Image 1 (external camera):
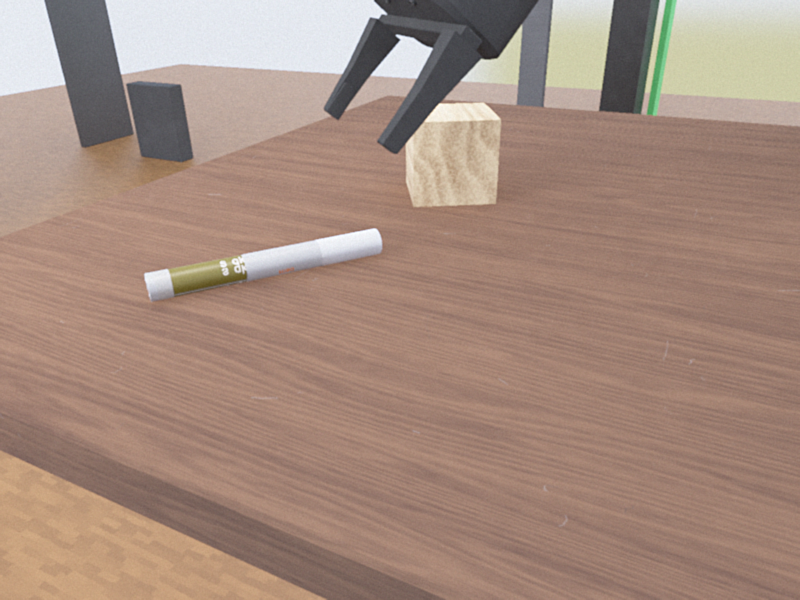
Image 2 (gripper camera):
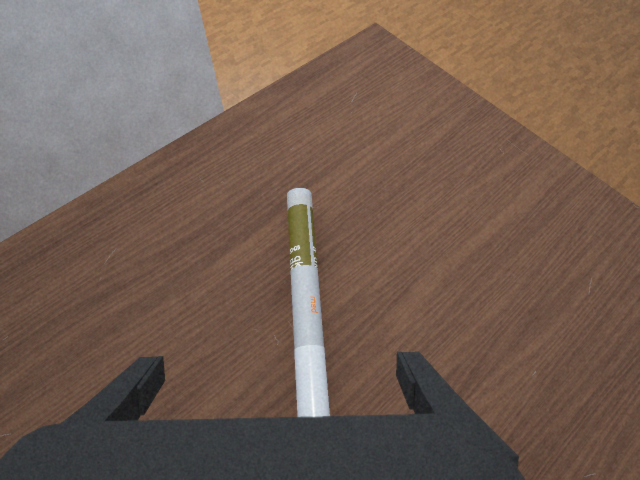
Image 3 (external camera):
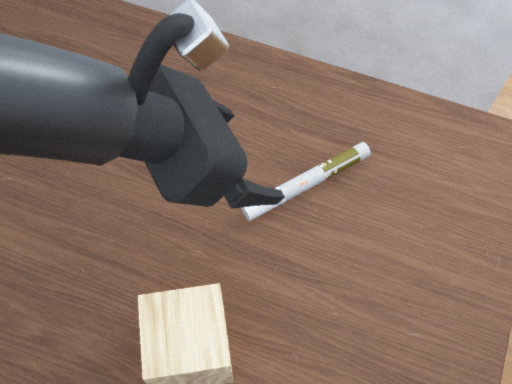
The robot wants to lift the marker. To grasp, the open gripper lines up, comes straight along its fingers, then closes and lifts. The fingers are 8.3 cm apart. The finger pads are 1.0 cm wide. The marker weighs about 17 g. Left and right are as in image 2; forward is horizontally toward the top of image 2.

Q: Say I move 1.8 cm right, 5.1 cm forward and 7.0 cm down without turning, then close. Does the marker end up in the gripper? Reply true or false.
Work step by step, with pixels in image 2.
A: Open fingertips: (249, 301) and (398, 298)
Their height above the table: 1.3 cm
Way in: clear.
The fingers overlap it by 0.8 cm from their tips.
Width at the pads: 1.4 cm
Once gripped, the pads press on it about 15° from head-on.
Weight: about 17 g
Center of mass: (305, 297)
The pads can hold that.
Answer: true

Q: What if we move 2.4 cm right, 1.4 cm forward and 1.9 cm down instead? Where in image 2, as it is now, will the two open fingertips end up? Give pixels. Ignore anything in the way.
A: (243, 343) and (444, 339)

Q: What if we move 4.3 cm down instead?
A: (192, 388) and (379, 384)

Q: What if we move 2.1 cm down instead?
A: (180, 379) and (387, 374)

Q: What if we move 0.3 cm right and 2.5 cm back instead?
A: (159, 444) and (409, 438)

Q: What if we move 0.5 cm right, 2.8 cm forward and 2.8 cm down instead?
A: (205, 317) and (391, 314)
